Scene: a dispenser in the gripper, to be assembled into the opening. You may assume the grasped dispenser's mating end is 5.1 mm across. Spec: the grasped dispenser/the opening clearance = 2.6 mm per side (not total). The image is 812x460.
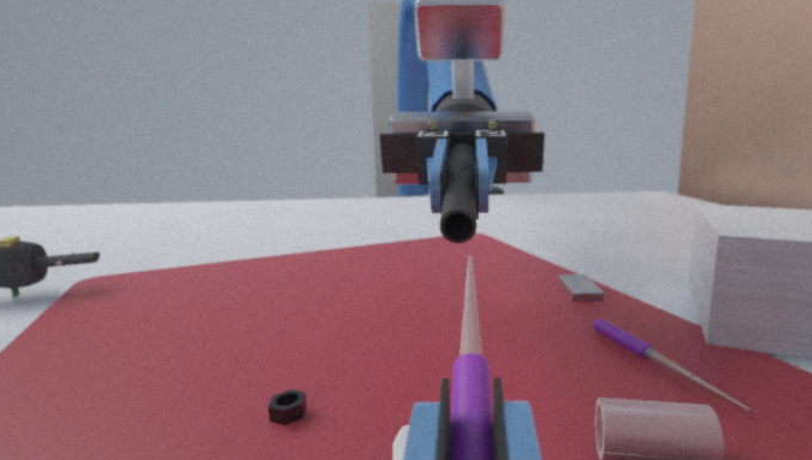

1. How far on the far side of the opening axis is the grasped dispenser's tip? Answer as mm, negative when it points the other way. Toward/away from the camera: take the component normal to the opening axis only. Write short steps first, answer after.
Tip at [470, 256], opening at [458, 226]
Gap along the axis ≈ 15.7 mm
Pushed straight in, it lands at [470, 236]
Its miss has a component of 9.6 px away from the camera
Scale that way ≈ 2.65 px/mm
Offset = 9.6 / 2.65 = 3.6 mm
So: 3.6
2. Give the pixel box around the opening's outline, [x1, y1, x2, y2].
[443, 213, 472, 240]
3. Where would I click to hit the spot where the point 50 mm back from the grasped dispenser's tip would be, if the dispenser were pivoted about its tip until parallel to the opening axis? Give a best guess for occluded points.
[470, 360]
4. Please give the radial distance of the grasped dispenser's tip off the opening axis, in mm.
5.6 mm
